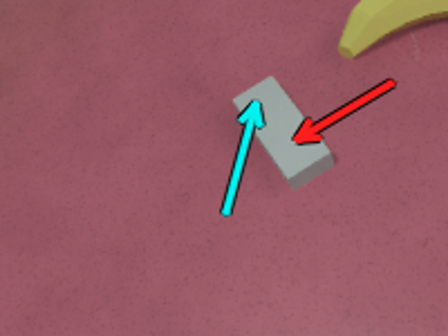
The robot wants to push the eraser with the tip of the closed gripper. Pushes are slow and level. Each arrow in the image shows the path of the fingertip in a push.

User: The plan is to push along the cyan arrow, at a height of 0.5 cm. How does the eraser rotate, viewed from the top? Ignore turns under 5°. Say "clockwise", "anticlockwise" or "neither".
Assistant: clockwise
